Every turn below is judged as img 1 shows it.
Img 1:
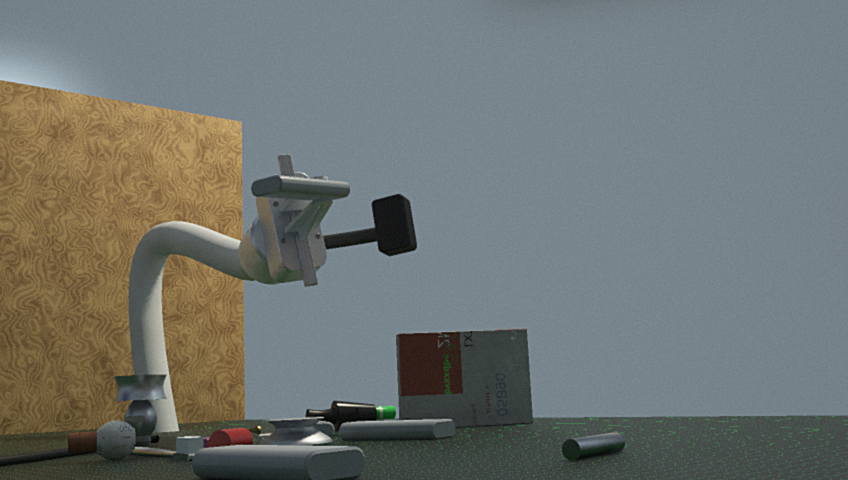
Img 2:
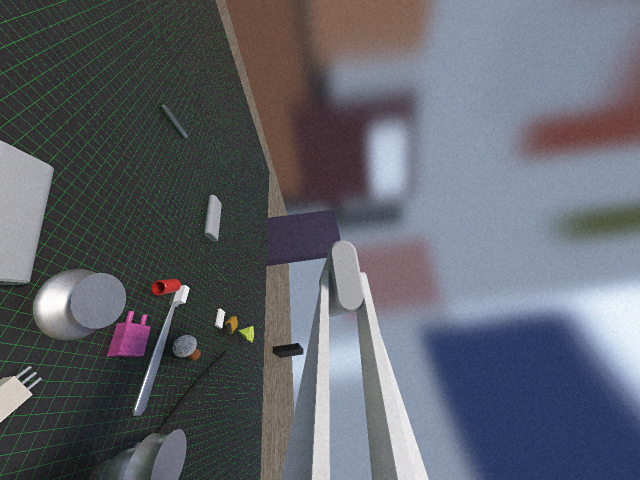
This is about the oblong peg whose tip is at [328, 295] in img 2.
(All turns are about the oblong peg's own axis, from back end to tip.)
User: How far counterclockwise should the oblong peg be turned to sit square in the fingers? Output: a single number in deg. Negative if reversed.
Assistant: 10

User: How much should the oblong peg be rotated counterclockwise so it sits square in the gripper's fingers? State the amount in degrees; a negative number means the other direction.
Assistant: 10
